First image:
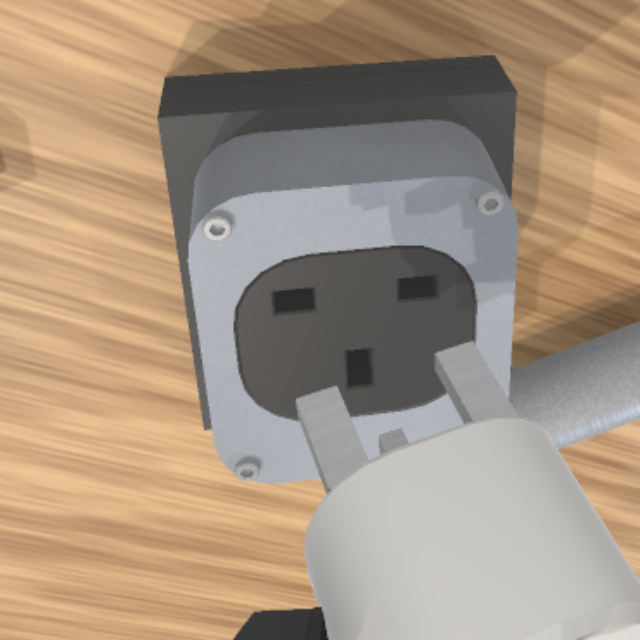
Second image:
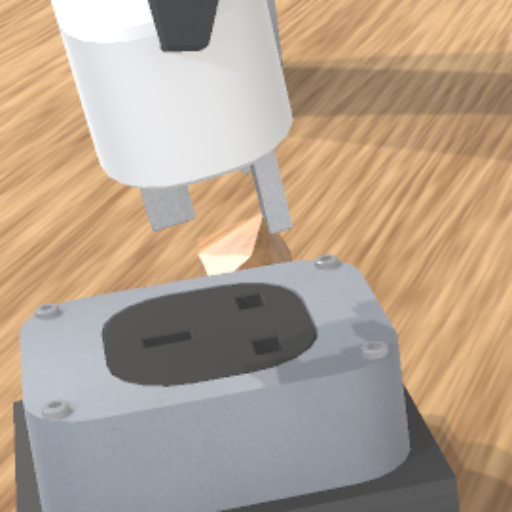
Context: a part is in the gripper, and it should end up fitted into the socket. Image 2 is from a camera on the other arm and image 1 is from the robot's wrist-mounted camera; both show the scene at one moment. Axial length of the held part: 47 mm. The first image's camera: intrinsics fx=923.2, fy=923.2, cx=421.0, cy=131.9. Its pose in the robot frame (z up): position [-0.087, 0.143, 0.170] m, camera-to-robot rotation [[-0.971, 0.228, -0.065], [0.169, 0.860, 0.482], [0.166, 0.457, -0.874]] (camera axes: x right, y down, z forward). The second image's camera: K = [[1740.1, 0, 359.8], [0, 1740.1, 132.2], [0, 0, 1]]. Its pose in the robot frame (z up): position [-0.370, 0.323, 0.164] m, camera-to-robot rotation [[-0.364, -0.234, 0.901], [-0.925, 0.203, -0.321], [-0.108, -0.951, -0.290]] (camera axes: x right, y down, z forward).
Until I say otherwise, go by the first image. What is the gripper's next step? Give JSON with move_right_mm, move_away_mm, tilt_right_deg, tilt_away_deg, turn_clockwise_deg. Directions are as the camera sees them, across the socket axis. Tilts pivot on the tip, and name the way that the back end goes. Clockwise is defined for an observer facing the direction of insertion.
{"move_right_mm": -2.6, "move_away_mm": 3.7, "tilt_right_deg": -12, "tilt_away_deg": -8, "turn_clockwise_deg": 3}
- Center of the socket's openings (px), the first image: (358, 337)
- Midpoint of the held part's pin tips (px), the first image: (388, 415)
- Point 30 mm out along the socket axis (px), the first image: (379, 464)
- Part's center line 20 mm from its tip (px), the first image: (438, 524)
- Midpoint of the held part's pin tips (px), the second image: (213, 208)
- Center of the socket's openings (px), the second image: (207, 330)
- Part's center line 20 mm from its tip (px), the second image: (188, 114)
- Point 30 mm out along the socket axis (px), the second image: (185, 177)
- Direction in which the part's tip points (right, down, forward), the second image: [0.17, 0.84, 0.51]
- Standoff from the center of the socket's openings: 24.1 mm
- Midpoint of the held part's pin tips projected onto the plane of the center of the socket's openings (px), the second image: (230, 331)
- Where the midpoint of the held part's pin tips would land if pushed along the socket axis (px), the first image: (370, 318)
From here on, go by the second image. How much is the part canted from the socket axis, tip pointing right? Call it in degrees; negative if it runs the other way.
6
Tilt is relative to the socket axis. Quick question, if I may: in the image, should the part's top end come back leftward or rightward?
It should come back 6° rightward.
